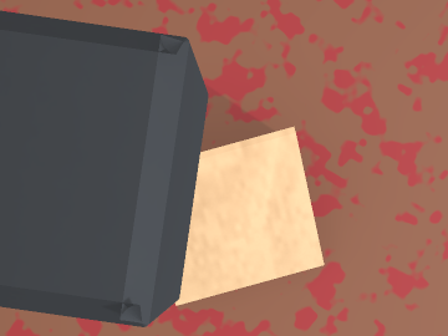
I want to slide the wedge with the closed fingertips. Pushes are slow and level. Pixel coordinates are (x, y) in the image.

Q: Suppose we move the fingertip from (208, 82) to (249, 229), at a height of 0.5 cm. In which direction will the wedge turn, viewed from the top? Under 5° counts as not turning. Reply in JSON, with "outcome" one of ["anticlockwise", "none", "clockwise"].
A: {"outcome": "clockwise"}
